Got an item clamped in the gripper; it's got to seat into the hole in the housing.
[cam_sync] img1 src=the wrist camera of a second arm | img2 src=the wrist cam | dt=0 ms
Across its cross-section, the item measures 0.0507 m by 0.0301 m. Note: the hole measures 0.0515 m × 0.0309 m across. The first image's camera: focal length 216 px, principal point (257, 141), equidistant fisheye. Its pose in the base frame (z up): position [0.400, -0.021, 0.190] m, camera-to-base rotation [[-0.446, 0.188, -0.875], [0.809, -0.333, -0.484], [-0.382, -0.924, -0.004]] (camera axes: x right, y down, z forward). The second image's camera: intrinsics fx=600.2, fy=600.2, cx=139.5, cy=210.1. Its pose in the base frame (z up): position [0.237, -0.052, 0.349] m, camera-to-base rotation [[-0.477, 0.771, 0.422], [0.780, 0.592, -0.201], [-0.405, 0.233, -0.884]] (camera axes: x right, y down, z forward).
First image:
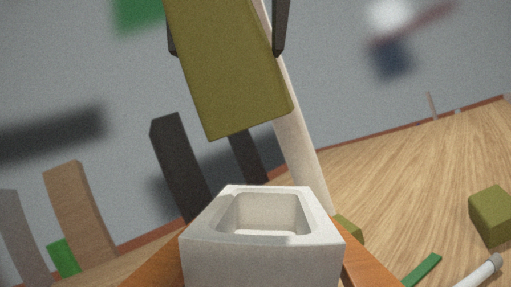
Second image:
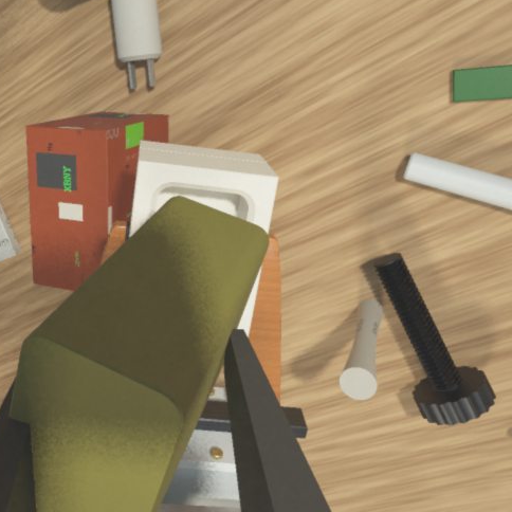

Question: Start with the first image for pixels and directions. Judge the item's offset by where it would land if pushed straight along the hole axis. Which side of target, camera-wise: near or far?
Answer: Far.
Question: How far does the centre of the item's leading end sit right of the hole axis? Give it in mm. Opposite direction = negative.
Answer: -2.7
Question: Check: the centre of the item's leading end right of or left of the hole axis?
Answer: Left
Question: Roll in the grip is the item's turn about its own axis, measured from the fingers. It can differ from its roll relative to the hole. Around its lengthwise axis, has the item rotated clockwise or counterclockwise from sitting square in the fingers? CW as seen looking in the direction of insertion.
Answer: Clockwise
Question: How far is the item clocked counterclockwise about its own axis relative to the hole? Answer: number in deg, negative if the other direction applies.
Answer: -8
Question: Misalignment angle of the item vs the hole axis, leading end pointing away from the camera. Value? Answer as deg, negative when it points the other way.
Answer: 6
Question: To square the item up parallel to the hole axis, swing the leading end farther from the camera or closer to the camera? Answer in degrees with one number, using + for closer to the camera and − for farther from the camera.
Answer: 6
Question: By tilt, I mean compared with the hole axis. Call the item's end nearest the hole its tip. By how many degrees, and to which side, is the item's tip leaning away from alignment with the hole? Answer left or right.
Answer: 21 degrees, right
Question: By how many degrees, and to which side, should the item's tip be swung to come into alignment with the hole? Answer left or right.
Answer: 21 degrees, left
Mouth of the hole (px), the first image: (265, 204)
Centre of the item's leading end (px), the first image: (260, 121)
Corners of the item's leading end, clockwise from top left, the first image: (205, 144), (243, 126), (294, 108), (290, 113)
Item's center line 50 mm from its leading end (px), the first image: (221, 19)
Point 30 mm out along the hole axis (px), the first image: (266, 130)
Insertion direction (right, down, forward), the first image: [-0.01, 1.00, 0.03]
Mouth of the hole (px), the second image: (194, 263)
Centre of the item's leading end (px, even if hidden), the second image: (195, 287)
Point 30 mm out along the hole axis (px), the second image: (201, 302)
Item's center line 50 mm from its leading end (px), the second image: (126, 392)
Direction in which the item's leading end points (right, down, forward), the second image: [0.37, -0.34, 0.86]
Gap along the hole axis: 33.7 mm
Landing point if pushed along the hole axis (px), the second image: (188, 245)
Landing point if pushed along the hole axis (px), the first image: (259, 200)
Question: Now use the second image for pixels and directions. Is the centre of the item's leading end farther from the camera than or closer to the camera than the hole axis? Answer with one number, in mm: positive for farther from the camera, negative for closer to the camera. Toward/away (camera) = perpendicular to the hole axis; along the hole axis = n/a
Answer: -6.9
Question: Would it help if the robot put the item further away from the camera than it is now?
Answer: Yes
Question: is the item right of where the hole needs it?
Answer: no
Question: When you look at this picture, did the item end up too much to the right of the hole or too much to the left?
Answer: left
